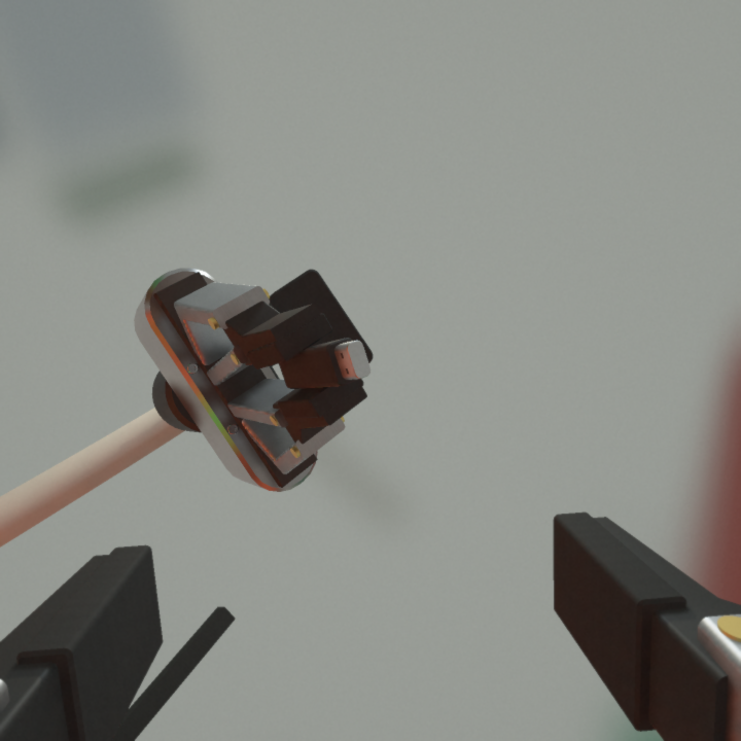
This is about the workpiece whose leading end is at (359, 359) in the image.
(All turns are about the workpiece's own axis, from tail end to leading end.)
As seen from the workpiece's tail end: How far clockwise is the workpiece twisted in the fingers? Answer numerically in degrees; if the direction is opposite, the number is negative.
-13
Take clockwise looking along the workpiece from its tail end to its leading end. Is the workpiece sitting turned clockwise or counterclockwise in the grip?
Counterclockwise
